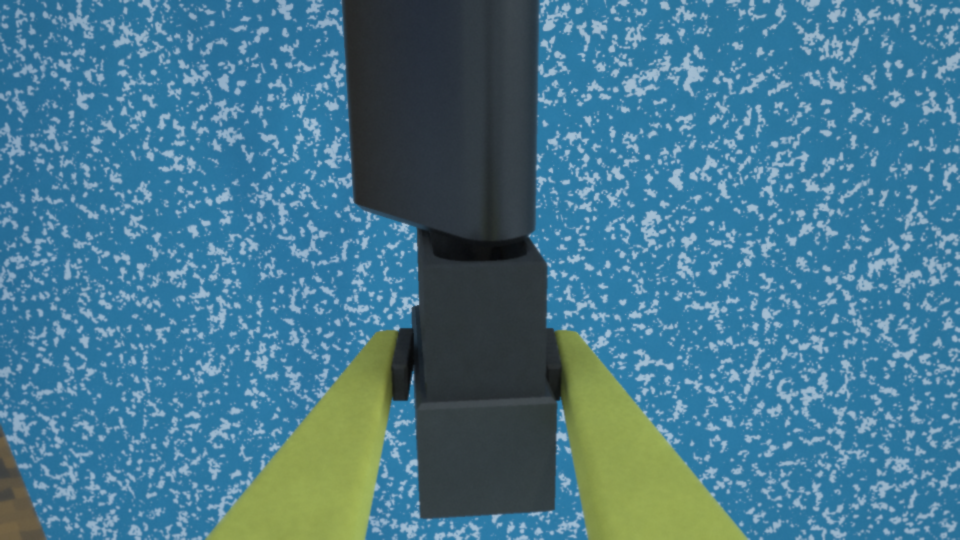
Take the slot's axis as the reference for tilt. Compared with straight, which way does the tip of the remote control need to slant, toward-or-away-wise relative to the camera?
Toward the camera
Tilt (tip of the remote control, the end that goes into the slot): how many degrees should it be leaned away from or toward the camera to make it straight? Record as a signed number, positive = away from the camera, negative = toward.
-2°
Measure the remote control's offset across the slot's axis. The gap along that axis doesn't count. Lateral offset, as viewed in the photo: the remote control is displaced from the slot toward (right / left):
Left
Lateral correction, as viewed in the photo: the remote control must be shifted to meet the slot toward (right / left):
Right
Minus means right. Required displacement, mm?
-5 mm
